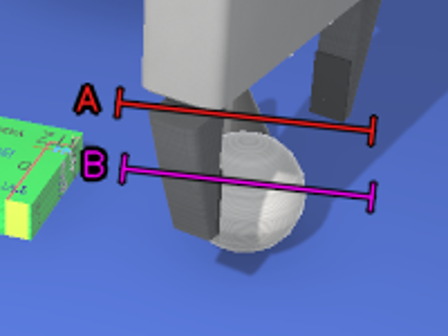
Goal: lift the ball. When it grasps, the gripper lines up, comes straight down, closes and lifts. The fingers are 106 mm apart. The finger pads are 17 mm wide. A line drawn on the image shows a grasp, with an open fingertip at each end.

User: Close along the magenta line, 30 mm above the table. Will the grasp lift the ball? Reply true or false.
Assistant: true
